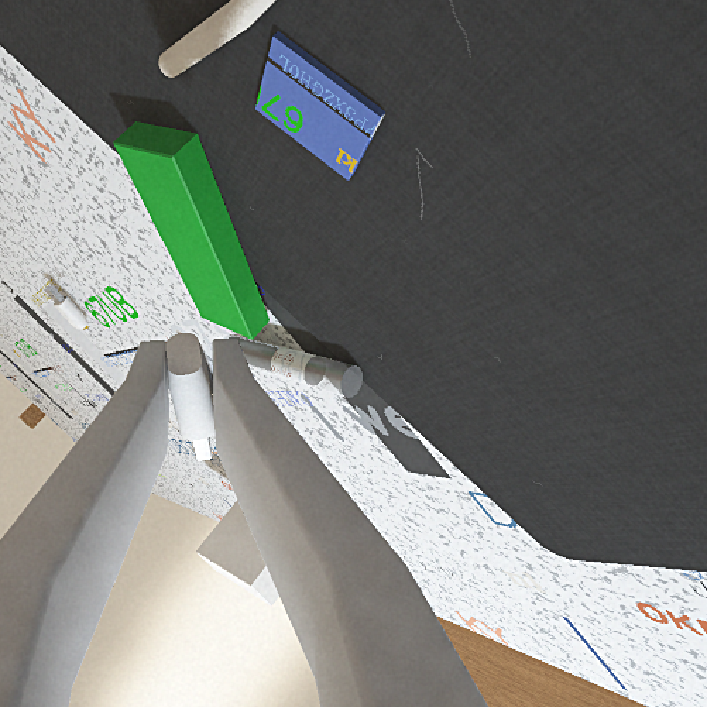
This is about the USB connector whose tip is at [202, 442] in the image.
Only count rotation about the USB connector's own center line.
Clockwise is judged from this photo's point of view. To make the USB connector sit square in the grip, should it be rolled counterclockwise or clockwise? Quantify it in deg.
5° clockwise
